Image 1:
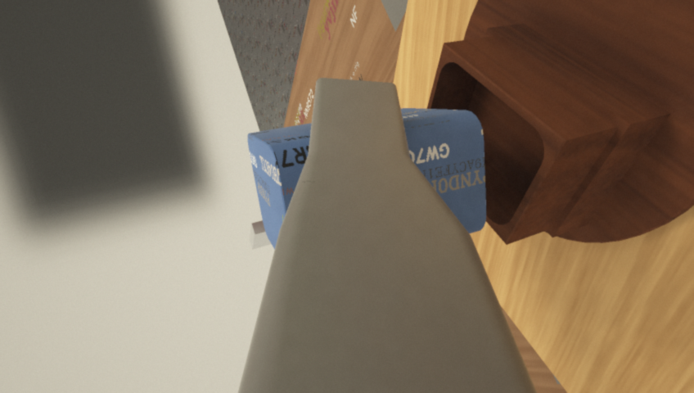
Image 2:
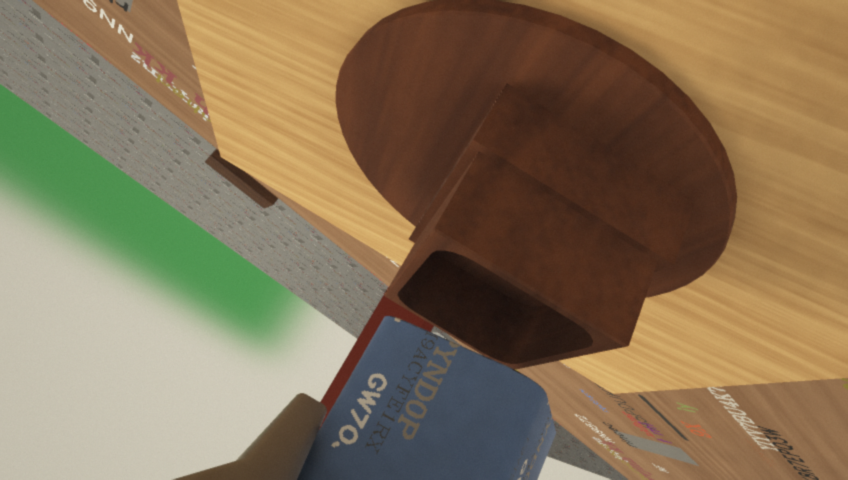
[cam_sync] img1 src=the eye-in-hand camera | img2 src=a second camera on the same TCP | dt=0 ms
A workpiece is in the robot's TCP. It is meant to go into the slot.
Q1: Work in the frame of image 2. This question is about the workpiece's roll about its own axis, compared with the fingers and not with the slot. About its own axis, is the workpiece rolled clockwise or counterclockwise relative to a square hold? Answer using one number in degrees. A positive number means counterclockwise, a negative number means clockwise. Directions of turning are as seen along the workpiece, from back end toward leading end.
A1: +31
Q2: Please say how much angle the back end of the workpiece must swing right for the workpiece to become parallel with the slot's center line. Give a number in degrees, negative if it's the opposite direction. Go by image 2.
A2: 0
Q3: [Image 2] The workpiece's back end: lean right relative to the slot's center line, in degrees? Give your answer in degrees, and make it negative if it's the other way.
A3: 0
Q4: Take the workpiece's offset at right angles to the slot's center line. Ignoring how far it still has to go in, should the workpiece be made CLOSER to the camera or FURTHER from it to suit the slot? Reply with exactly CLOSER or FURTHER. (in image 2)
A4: CLOSER
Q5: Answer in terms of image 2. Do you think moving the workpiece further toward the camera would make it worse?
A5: No
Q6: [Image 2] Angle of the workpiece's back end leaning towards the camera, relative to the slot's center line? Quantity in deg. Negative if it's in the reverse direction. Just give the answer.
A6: -3
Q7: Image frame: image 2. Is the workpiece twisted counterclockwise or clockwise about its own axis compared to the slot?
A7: Counterclockwise
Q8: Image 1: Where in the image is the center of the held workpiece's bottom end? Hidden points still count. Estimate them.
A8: [436, 164]
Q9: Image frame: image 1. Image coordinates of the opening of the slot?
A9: [473, 142]
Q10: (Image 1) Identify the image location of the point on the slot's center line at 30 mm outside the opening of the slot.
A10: [385, 163]
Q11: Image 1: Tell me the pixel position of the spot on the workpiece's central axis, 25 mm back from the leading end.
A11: [359, 180]
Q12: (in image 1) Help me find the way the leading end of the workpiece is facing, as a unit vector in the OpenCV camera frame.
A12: [0.93, -0.21, 0.31]
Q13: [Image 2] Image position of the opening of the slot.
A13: [480, 316]
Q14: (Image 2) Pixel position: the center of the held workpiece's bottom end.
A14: [476, 379]
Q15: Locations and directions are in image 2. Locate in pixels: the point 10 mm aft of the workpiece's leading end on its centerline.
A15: [454, 425]
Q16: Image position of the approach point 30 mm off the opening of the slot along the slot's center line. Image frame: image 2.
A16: [414, 451]
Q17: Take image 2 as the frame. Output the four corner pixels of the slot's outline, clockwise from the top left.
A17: [441, 241], [608, 342], [505, 366], [392, 298]
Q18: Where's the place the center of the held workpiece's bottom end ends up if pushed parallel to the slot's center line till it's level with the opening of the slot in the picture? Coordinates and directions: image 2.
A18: [500, 328]
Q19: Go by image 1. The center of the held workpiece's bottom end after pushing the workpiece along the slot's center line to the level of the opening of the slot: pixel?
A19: [469, 155]
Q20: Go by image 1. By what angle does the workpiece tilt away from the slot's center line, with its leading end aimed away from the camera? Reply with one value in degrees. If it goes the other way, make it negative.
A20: -2
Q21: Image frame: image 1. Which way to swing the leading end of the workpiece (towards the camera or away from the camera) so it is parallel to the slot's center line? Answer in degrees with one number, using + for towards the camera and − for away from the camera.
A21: -2
